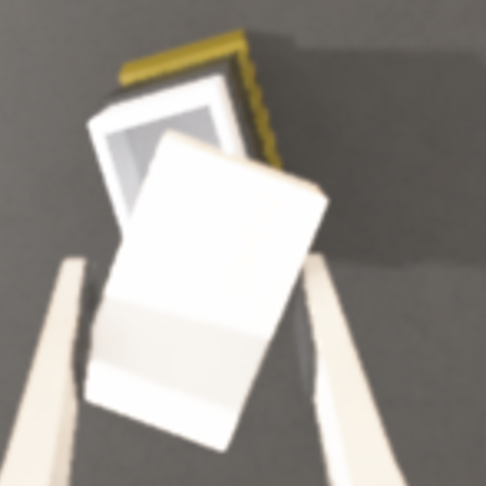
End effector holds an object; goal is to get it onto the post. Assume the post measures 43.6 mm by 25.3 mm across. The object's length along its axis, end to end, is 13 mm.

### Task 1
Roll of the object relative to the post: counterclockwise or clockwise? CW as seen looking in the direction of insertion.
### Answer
Clockwise
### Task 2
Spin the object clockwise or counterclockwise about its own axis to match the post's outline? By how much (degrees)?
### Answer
38 deg counterclockwise
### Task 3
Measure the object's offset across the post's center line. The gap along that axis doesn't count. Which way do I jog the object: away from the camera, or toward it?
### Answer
toward
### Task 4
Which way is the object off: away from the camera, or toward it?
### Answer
away
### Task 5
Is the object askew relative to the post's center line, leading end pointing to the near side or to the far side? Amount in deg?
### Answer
4 deg to the far side
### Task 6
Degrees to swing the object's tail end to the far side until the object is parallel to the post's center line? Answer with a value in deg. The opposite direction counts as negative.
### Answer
4
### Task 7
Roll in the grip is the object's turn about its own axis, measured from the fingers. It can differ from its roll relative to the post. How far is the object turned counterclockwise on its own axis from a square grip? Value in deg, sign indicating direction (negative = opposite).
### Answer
-22
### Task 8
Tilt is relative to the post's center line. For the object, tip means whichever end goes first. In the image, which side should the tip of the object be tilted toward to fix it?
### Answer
Right
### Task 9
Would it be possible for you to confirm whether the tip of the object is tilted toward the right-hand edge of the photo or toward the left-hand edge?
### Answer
It is tilted toward the left-hand edge.
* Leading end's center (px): (194, 275)
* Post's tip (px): (183, 211)
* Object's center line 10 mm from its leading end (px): (194, 291)
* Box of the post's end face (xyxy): [89, 86, 277, 330]
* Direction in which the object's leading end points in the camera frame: [0.03, -0.12, 0.99]
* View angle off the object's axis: 16 deg
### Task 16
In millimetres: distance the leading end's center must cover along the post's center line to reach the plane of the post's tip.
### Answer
Hard to tell from nearly end-on: probably 4 to 23 mm. A side view would settle it.
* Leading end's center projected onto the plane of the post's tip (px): (199, 259)
